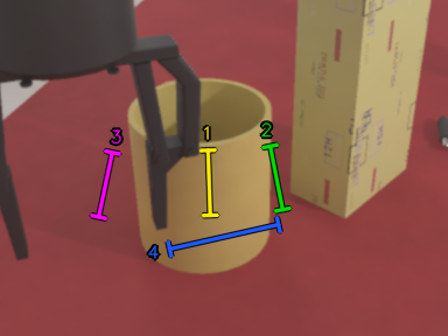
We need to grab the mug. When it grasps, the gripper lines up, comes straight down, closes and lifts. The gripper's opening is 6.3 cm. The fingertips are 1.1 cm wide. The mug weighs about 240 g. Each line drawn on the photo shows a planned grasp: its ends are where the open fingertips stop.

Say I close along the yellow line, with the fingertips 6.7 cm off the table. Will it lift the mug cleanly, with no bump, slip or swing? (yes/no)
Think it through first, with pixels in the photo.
Open fingertips: (208, 150) and (210, 215)
Way in: clear.
The fingers overlap it by 2.2 cm from their tips.
Width at the pads: 0.3 cm
Once gripped, the pads press on it head-on.
Weight: about 240 g
Center of mass: (200, 177), 4.6 cm horizontally from the middle of where it's gripped
The pads can hold that.
Answer: yes
